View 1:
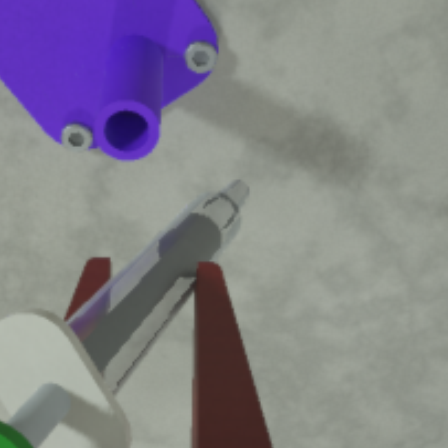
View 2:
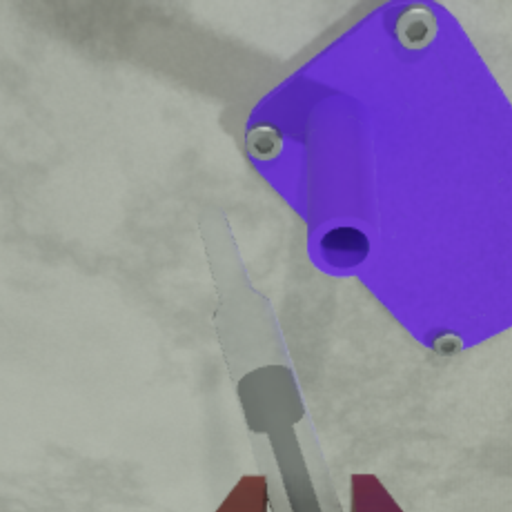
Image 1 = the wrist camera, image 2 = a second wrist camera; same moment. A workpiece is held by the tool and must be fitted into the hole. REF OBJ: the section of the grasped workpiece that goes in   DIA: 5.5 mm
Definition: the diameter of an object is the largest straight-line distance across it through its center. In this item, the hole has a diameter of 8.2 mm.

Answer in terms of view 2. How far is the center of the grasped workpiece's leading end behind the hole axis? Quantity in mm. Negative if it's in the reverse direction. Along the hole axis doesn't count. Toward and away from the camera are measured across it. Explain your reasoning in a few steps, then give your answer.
View 2: tip at (210,216), hole at (344,247)
View 1: tip at (237,191), hole at (126,131)
Let g be the gap along the axis, d the offset away from view 2's camera, and s the offset to the right in view 2
s ≈ -20.9 mm
In view 2 it looks -5.7 mm out along the axis: 0.62 g + 0.78 d + 0.08 s = -5.7
In view 1 it looks 8.2 mm out along the axis: 0.43 g - 0.9 d + 0.04 s = 8.2
Solving: g = 3.8 mm, d = -8.2 mm
Final answer: -8.2
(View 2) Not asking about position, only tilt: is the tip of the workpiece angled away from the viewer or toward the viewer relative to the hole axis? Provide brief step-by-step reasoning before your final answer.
If it were straight, the workpiece would be seen about 37° from end-on
It's seen about 51° from end-on
Its tail end leans 51 - 37 = 14° away from the viewer, so its tip points toward the viewer
Final answer: Toward
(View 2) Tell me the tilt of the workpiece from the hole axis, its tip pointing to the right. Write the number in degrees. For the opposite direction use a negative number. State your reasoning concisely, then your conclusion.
Tip at (210,216)
30 mm back along its center line: (265,383)
If it were straight, that would be at (198,359)
The difference has a component of 65.0 px to the right
At about 7.34 px/mm, that's 65.0 / 7.34 = 8.9 mm
Its tail end leans asin(8.9 / 30) = 17° that way, so its tip points to the left
Final answer: -17
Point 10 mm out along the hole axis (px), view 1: (123,156)
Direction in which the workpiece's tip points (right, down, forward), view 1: [0.26, -0.24, 0.94]
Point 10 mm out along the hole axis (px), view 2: (346,289)
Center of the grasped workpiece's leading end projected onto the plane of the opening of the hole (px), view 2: (212,200)
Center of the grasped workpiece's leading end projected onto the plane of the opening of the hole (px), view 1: (236,181)
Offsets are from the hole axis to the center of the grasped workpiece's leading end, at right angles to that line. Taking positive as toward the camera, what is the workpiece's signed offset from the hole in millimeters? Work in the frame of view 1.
-10.3 mm
